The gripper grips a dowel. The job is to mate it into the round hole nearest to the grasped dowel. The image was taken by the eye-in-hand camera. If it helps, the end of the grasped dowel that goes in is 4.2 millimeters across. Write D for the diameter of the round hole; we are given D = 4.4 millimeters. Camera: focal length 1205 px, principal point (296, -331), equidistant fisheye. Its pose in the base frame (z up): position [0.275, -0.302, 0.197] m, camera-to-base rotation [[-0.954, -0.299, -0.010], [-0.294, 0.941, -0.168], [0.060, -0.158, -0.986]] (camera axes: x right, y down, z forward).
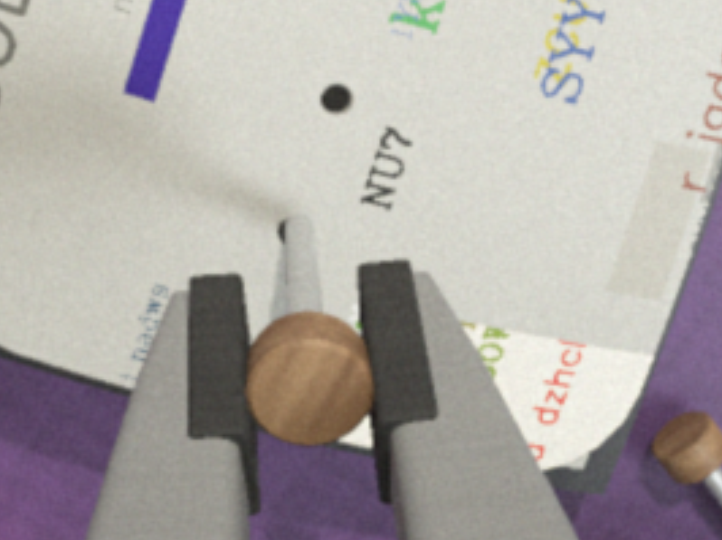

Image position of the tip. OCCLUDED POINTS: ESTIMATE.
(299, 226)
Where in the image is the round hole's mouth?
(292, 233)
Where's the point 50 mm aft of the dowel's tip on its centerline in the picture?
(309, 383)
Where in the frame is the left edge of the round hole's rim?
(277, 236)
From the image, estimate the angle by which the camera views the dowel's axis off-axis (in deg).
19°
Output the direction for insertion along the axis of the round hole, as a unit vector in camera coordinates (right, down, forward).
[-0.06, 0.16, 0.99]
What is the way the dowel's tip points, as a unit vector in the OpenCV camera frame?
[-0.02, 0.13, 0.99]
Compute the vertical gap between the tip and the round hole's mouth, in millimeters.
1.7 mm
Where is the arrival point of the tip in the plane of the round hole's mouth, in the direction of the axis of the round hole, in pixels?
(298, 223)
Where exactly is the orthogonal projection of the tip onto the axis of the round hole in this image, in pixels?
(293, 237)
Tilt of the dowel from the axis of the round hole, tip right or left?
Right
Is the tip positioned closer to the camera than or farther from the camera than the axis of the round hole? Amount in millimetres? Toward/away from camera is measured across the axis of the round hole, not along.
Closer, 1.4 mm
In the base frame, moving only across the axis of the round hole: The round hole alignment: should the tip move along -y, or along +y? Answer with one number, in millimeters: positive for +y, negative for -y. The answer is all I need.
1.7
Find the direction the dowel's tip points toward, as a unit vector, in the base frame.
[-0.03, -0.04, -1.00]
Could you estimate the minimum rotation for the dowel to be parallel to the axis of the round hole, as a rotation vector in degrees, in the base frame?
[2, -2, 0]
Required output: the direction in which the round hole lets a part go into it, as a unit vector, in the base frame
[0.00, 0.00, -1.00]
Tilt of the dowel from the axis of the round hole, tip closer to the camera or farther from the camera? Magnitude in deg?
Closer, 1°
